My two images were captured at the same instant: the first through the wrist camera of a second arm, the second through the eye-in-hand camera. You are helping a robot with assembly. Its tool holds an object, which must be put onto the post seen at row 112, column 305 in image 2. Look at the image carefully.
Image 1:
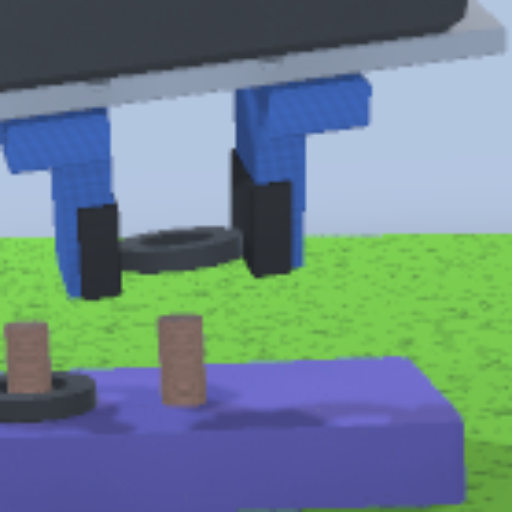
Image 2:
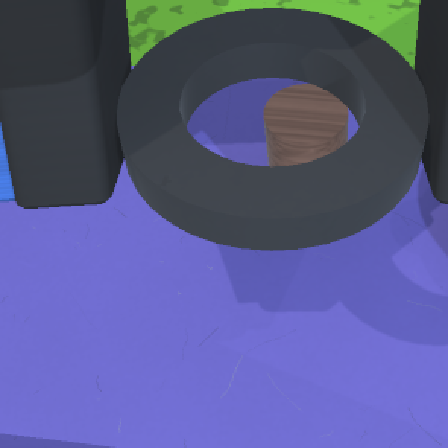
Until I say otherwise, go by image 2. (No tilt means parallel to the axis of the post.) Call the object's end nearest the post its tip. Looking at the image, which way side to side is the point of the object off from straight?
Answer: Left
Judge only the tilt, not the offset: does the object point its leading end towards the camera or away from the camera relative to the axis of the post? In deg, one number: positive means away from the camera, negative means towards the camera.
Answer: -1
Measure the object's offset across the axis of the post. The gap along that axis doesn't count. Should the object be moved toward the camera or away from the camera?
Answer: away from the camera
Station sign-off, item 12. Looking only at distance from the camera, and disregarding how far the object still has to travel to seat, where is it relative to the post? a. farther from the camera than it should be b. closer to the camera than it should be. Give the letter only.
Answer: b
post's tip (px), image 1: [179, 317]
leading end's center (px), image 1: [178, 260]
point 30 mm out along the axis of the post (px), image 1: [171, 172]
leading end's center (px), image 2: [272, 135]
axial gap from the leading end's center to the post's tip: 10.0 mm
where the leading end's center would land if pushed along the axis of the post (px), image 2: [278, 199]
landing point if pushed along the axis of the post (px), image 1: [181, 306]
